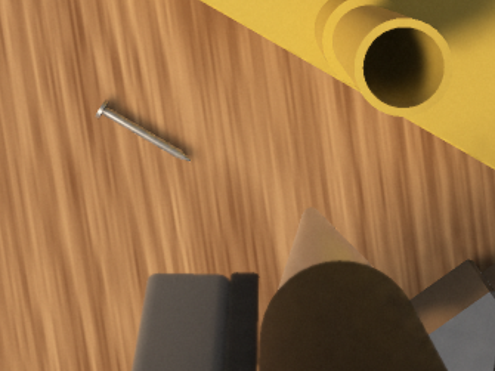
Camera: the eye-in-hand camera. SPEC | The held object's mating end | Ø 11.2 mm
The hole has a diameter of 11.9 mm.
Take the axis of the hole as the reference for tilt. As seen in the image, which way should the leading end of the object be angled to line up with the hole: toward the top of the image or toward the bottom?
top
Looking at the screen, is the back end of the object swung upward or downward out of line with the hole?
upward
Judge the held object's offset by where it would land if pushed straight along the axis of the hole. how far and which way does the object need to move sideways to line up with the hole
14 mm right
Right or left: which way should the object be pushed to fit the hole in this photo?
It should be pushed to the right.
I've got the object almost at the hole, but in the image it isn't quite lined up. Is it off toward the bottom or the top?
bottom
